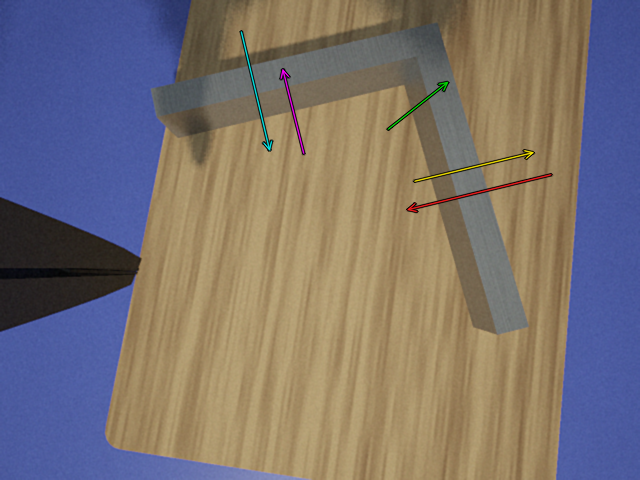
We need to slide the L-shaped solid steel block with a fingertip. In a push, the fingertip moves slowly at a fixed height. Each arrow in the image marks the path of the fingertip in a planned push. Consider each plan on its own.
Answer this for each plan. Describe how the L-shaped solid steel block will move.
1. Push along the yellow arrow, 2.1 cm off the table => It slides, and turns counterclockwise by about 15° (seen from above).
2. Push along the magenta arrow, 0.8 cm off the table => It slides, and turns clockwise by about 10° (seen from above).
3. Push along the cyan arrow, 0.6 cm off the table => It slides, and turns counterclockwise by about 20° (seen from above).
